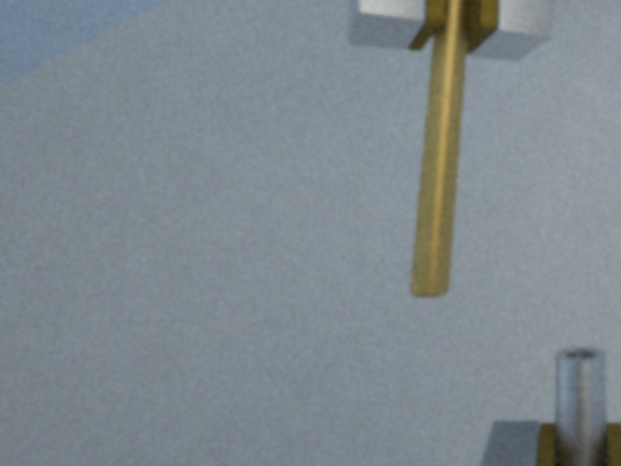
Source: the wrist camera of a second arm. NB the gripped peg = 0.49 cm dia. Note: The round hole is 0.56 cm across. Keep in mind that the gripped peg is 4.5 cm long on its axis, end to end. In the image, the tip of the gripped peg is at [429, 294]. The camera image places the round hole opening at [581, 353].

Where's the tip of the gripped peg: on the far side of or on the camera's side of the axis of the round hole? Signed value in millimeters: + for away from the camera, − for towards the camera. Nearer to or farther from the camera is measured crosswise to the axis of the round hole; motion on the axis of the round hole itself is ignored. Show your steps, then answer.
Tip at [429, 294], round hole at [581, 353]
Gap along the axis ≈ 15.2 mm
Pushed straight in, it lands at [419, 431]
Its miss has a component of 69.6 px towards the camera
Scale that way ≈ 2.39 px/mm
Offset = 69.6 / 2.39 = 29.1 mm
Final answer: -29.1
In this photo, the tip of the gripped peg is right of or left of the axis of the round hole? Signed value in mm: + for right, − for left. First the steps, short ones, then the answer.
Tip at [429, 294], round hole at [581, 353]
Gap along the axis ≈ 15.2 mm
Pushed straight in, it lands at [419, 431]
Its miss has a component of 153.8 px left
Scale that way ≈ 6.76 px/mm
Offset = 153.8 / 6.76 = 22.8 mm
Final answer: -22.8
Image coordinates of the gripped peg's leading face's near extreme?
[426, 297]
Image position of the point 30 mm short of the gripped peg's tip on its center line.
[448, 66]
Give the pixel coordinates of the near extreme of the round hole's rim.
[582, 358]
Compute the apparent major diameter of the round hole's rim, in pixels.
31 px
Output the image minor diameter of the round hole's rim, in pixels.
10 px
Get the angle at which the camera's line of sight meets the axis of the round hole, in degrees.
75 degrees
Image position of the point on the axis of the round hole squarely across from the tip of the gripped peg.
[581, 261]
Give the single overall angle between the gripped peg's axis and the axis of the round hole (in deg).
1 degree
